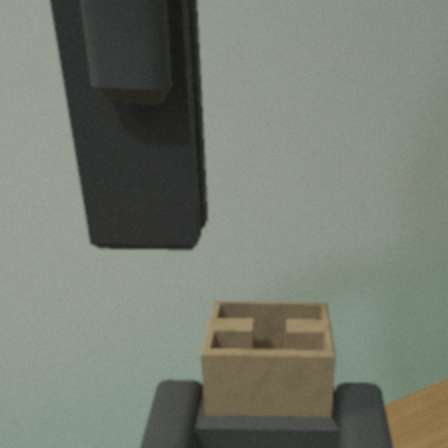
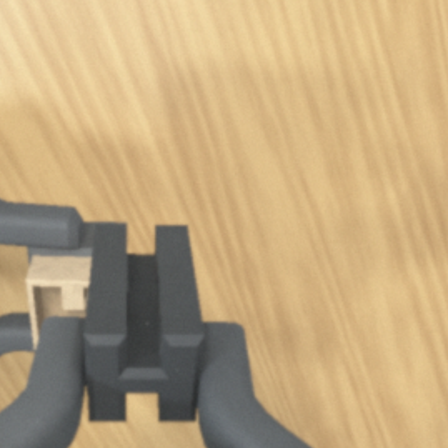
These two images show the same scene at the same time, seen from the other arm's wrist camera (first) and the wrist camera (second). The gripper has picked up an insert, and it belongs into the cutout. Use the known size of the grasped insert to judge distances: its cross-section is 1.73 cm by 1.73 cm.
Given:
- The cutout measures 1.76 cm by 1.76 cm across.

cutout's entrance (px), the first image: [269, 324]
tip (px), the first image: [154, 237]
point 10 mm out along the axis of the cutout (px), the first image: [270, 263]
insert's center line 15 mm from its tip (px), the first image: [144, 140]
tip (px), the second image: [140, 262]
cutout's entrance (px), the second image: [74, 319]
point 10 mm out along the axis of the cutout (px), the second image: [70, 346]
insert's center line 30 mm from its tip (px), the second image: [142, 356]
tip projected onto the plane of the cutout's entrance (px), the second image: [141, 240]
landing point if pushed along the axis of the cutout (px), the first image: [159, 288]
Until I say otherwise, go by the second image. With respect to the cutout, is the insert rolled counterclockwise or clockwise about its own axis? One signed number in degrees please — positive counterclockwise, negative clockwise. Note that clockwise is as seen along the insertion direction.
0.0
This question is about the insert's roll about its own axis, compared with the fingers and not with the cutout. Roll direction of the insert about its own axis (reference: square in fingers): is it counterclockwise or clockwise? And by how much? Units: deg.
counterclockwise, 0.1°
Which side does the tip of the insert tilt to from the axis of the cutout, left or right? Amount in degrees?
left, 1.2°
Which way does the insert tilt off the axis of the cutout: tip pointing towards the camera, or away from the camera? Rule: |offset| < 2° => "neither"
neither
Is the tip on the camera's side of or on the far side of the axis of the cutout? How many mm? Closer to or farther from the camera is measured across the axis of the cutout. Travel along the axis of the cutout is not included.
camera's side, 22.0 mm
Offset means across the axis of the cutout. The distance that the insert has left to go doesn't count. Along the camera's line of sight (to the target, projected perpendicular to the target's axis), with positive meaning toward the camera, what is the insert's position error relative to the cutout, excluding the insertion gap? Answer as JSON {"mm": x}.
{"mm": 22.0}
